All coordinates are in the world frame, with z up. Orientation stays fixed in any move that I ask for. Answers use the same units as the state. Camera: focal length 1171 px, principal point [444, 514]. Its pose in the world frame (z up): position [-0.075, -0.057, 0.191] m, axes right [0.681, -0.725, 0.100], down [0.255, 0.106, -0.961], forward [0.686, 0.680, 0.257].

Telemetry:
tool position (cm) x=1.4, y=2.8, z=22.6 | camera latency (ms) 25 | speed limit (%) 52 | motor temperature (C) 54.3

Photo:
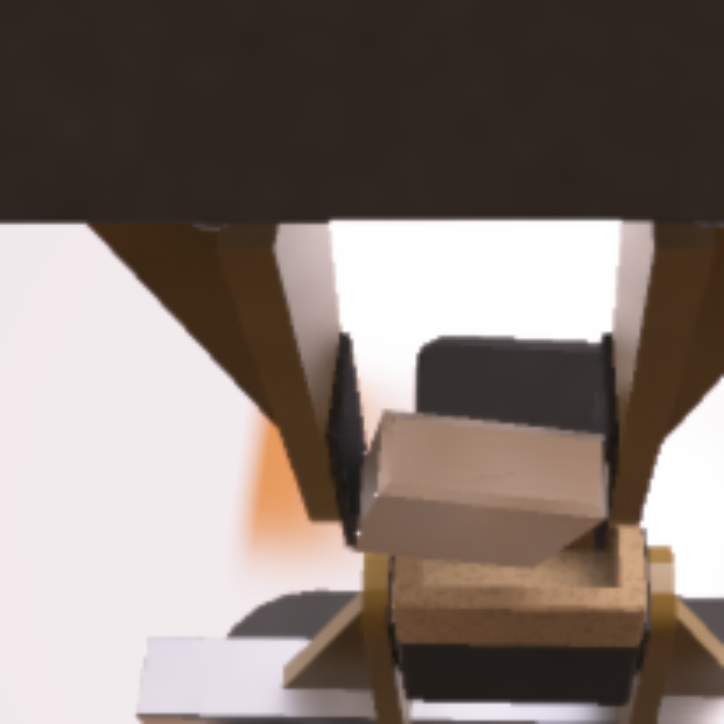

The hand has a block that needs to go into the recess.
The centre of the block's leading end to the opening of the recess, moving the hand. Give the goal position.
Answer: x=2.4, y=2.5, z=22.5
